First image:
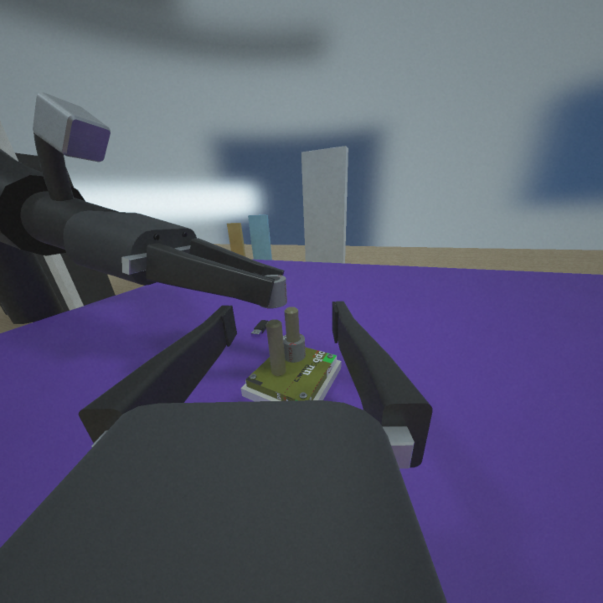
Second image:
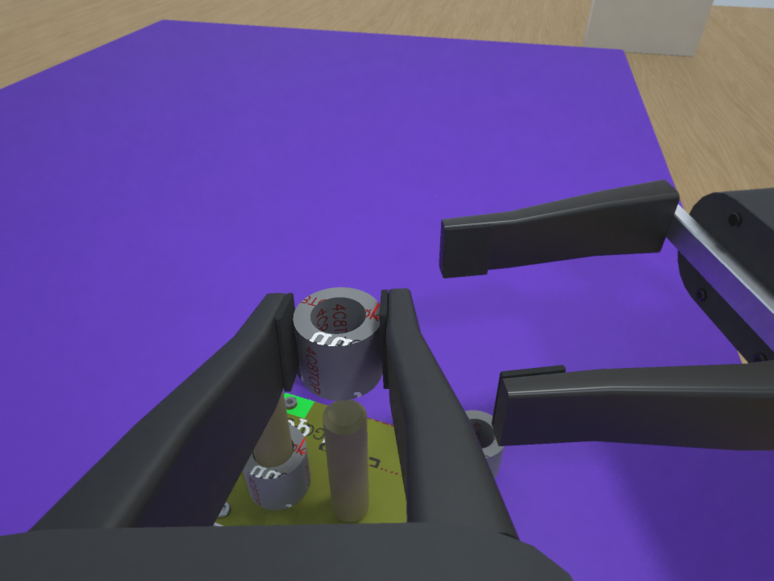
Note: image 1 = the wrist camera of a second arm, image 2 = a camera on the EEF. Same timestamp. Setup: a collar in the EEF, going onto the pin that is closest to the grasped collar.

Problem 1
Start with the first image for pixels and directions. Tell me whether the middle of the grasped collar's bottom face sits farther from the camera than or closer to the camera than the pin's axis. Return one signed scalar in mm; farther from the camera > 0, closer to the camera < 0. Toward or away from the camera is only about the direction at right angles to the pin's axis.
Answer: -0.4
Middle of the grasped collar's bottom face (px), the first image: (273, 302)
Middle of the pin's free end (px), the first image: (273, 321)
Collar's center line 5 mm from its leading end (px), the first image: (272, 297)
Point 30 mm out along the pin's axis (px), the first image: (270, 290)
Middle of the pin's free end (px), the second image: (344, 412)
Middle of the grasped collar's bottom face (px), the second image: (342, 369)
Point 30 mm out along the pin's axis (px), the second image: (340, 345)
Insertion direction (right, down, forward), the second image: [0.00, 0.78, 0.62]
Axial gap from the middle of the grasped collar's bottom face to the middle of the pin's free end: 18.7 mm
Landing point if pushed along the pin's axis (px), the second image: (344, 409)
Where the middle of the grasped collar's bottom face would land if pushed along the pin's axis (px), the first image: (275, 322)
